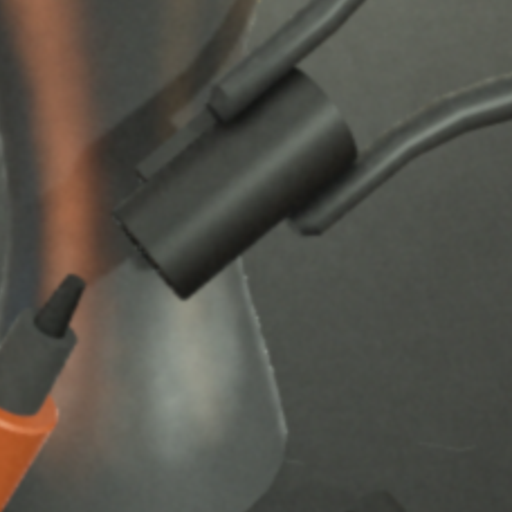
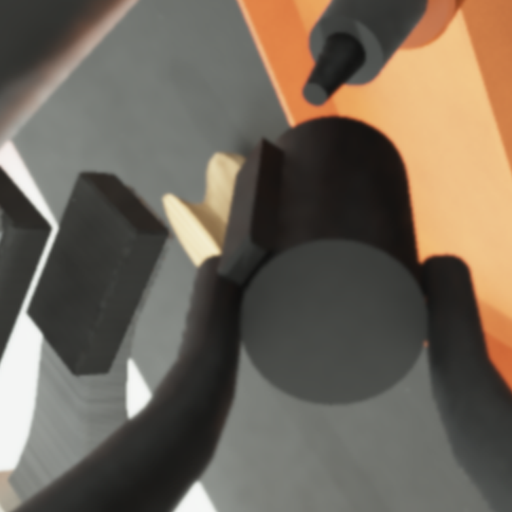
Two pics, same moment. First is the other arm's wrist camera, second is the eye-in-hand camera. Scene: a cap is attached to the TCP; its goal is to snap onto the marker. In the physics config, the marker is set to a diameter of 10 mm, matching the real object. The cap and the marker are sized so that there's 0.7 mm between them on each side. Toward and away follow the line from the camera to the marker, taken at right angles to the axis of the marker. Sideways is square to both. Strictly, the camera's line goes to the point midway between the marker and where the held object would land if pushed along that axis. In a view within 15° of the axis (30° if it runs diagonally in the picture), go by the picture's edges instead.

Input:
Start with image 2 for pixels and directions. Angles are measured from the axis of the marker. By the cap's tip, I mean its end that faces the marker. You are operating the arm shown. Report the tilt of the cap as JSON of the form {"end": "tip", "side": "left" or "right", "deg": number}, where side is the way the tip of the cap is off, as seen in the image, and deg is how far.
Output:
{"end": "tip", "side": "left", "deg": 11}

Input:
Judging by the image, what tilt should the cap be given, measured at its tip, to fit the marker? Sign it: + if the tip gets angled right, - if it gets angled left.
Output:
11°

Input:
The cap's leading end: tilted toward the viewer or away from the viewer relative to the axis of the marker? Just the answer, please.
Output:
away

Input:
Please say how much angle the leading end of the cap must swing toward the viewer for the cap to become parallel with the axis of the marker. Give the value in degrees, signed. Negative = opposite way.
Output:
27
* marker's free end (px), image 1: (76, 280)
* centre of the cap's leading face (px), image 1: (146, 258)
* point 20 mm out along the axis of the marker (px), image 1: (148, 157)
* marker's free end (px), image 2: (314, 95)
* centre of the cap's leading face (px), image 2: (333, 185)
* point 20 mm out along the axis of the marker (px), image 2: (230, 211)
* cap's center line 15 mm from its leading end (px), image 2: (333, 248)
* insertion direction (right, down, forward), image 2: [0.39, -0.66, 0.64]
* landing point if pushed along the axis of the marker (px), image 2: (367, 133)
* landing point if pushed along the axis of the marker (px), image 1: (113, 311)

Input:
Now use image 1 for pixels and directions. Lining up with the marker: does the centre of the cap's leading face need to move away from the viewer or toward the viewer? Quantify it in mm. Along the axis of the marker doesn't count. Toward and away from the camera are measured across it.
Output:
2.4 mm away

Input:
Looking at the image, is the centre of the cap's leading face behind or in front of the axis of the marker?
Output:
in front
